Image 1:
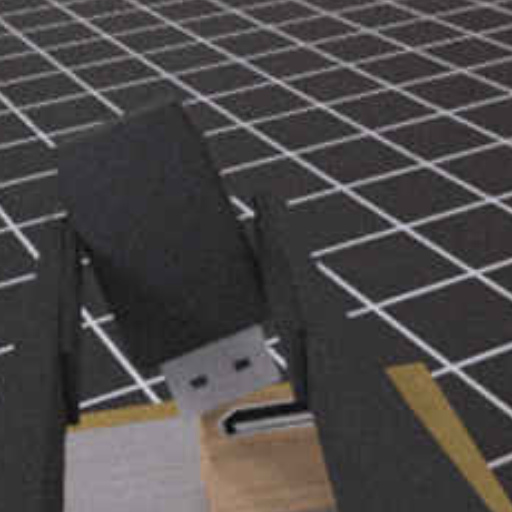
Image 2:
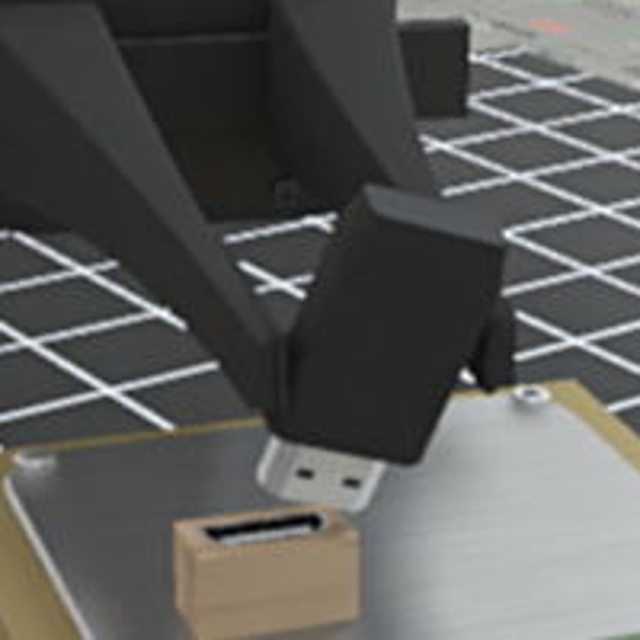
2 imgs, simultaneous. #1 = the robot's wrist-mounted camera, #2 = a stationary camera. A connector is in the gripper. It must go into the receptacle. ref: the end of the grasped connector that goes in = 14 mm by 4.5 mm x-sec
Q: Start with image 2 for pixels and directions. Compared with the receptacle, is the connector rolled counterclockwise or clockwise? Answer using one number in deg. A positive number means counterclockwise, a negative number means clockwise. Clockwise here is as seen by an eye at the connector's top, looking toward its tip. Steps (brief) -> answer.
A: Across its tip, its midline runs from (259, 485) to (364, 505)
Matched to the receptacle, that would run from (260, 487) to (363, 502)
So it's rolled about 5° clockwise
Answer: -5
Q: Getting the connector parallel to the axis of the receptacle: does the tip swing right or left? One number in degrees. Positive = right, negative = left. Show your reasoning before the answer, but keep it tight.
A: Tip at (312, 495)
30 mm back along its center line: (403, 291)
If it were straight, that would be at (312, 261)
The difference has a component of 89.8 px right
At about 8.61 px/mm, that's 89.8 / 8.61 = 10.4 mm
Its top leans asin(10.4 / 30) = 20° that way, so its tip points left
Answer: +20
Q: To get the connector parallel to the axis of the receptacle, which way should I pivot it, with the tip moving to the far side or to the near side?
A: Near side
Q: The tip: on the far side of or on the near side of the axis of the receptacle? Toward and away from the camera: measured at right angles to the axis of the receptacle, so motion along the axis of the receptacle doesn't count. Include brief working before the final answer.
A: Image 2: tip at (312, 495), receptacle at (266, 529)
Image 1: tip at (231, 395), receptacle at (276, 415)
Let g be the gap along the axis, d the offset away from image 2's camera, and s the offset to the right in image 2
s ≈ 5.7 mm
In image 2 it looks 4.1 mm out along the axis: 0.9 g + 0.43 d = 4.1
In image 1 it looks 2.8 mm out along the axis: 0.82 g - 0.57 d + 0.07 s = 2.8
Solving: g = 3.9 mm, d = 1.4 mm
Answer: Far side
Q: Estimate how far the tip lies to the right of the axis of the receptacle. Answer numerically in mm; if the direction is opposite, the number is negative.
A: +5.7
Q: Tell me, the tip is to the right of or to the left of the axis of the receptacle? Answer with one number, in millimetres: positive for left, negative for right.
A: -5.7
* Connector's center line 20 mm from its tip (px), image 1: (174, 261)
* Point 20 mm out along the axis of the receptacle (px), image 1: (269, 283)
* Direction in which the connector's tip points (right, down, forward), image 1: [0.38, 0.92, 0.08]
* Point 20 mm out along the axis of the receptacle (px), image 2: (264, 377)
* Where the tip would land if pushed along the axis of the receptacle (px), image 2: (312, 524)
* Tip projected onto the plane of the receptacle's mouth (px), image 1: (233, 420)
